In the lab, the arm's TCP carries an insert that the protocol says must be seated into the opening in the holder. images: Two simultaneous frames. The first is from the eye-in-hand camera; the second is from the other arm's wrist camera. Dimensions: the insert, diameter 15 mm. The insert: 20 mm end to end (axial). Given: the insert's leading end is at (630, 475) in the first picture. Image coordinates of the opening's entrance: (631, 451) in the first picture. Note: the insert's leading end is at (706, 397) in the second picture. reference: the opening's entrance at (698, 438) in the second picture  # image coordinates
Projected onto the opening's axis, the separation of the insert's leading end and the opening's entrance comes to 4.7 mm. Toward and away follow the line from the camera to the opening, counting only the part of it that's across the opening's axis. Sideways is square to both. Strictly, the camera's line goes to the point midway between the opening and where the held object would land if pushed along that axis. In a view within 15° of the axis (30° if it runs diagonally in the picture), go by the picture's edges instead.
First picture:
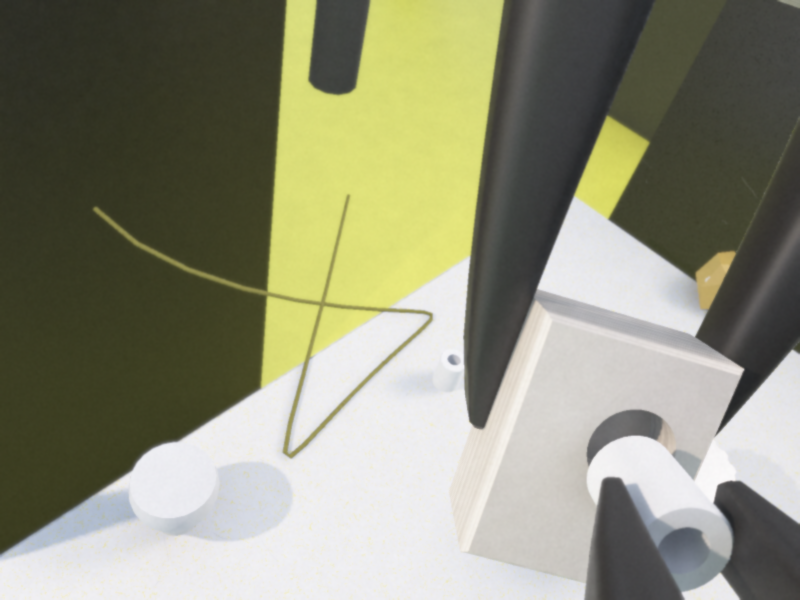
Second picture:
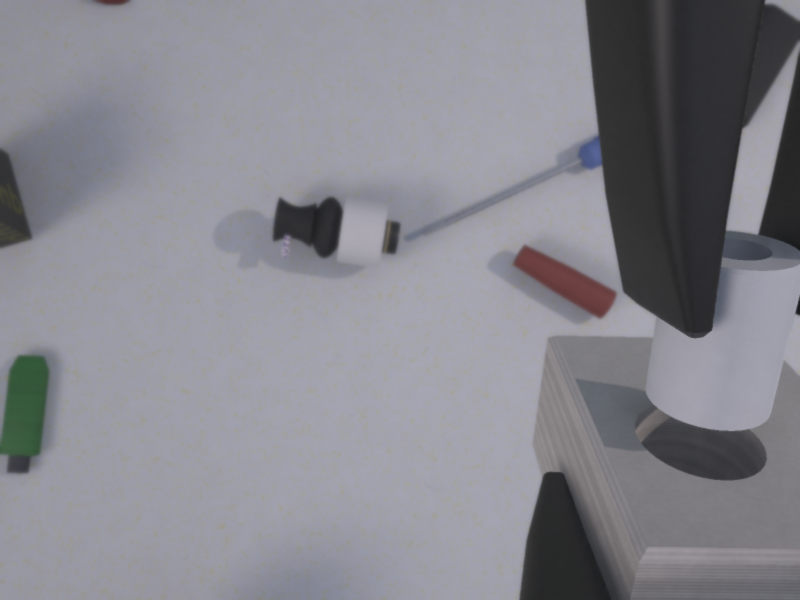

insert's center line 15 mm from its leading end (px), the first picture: (667, 528)
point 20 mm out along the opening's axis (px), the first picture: (678, 512)
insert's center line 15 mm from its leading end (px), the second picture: (727, 290)
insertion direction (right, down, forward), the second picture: [-0.03, 0.90, 0.44]
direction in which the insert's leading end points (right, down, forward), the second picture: [0.01, 0.91, 0.41]
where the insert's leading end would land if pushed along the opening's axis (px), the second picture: (698, 426)
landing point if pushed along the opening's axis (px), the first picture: (621, 462)

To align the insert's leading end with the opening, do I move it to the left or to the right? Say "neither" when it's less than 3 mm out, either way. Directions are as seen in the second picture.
neither

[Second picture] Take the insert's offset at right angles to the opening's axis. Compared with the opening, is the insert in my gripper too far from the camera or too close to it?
It's too far from the camera.

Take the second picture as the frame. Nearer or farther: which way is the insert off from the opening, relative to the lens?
Farther

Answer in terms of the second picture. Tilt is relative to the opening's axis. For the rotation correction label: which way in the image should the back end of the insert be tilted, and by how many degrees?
Right, 3°

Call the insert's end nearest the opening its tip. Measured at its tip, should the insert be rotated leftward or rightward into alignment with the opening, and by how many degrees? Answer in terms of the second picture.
Leftward, 3°

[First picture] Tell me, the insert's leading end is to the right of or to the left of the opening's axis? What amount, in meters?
0.003 m left

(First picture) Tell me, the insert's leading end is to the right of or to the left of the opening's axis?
left
